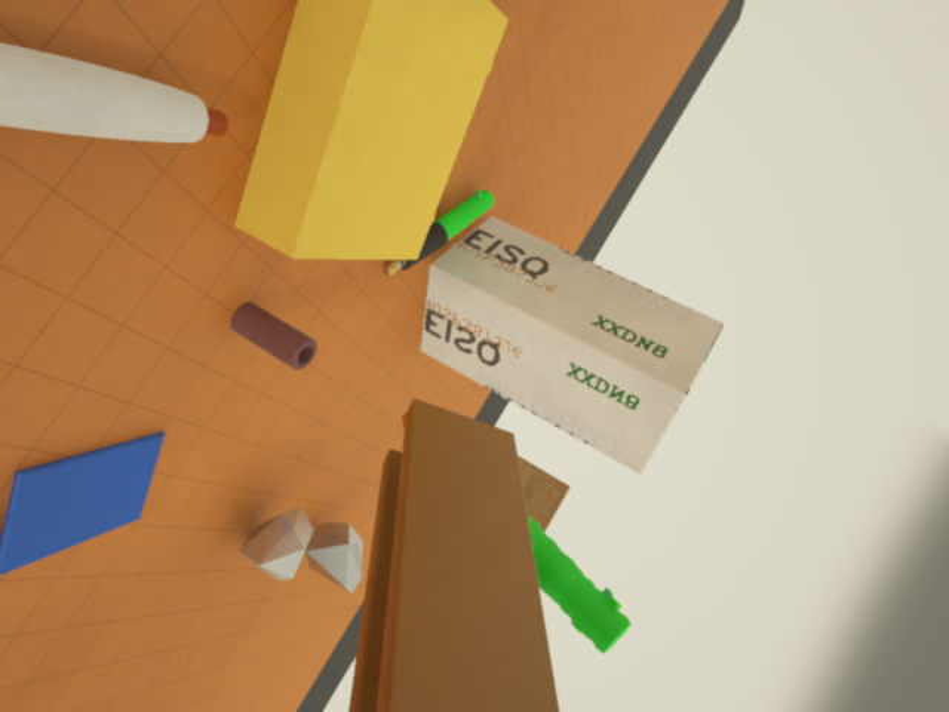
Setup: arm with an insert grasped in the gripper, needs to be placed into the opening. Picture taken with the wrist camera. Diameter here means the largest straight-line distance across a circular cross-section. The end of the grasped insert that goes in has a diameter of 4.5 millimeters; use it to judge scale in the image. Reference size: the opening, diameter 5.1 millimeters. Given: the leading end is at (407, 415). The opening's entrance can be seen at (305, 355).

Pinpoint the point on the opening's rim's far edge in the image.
(310, 358)
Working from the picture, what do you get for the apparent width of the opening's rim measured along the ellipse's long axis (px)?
22 px
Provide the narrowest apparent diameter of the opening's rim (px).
11 px
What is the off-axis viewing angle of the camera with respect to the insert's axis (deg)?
60 deg
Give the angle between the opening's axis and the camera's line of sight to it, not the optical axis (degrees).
60 deg
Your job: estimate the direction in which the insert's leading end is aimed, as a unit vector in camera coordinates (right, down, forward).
[-0.64, -0.58, 0.50]
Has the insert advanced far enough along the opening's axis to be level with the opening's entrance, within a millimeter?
No
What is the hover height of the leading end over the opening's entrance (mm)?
30 mm
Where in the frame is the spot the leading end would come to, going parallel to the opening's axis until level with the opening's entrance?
(303, 352)
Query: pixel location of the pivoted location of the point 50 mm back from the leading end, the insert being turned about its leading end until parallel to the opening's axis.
(617, 543)
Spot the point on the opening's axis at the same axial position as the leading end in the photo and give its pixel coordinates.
(408, 417)
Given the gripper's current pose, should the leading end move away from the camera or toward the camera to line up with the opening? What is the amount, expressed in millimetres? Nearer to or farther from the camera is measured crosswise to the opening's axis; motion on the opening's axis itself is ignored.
Away, 2 mm
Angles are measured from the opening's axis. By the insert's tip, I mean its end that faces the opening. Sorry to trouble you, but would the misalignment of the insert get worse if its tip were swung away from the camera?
Yes
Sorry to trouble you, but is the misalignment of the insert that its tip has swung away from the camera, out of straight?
Yes
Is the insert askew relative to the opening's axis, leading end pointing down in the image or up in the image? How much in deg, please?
Up, 13 deg
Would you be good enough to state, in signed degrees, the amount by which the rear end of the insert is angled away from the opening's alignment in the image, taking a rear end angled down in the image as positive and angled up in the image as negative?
+13°
